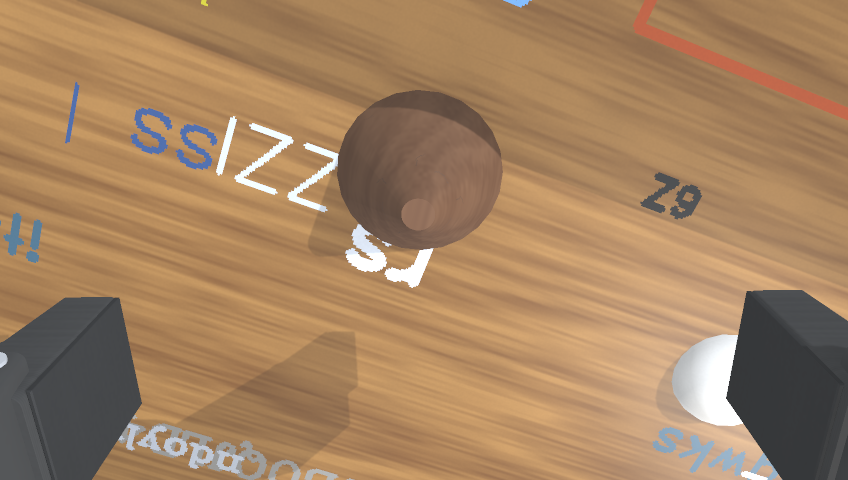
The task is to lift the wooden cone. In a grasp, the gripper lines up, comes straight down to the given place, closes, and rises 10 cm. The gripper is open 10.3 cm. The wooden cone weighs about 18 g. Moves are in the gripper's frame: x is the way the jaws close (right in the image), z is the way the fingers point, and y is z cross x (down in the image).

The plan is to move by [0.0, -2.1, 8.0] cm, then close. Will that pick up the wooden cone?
No.
